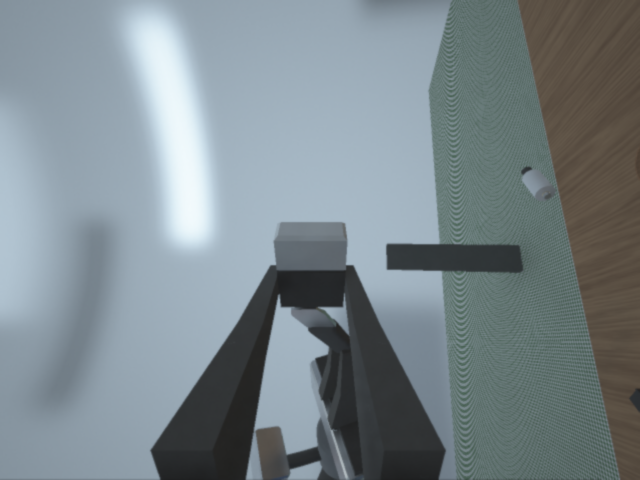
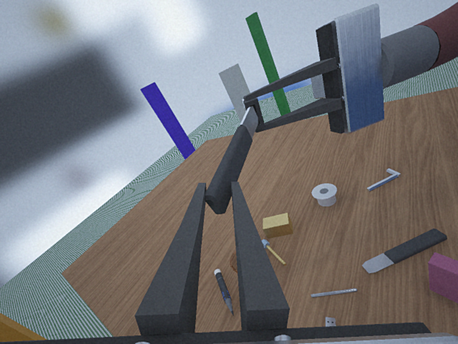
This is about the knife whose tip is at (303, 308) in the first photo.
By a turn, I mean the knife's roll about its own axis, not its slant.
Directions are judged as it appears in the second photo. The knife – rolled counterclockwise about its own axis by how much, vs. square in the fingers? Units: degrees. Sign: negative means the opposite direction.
+28
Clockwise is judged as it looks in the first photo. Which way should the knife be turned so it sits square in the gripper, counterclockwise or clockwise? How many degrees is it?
28° counterclockwise
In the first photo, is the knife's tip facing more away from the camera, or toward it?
toward
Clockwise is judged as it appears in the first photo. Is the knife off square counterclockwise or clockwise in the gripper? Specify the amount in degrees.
28° clockwise
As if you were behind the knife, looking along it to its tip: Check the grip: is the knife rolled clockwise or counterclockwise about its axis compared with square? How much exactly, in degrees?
28° counterclockwise
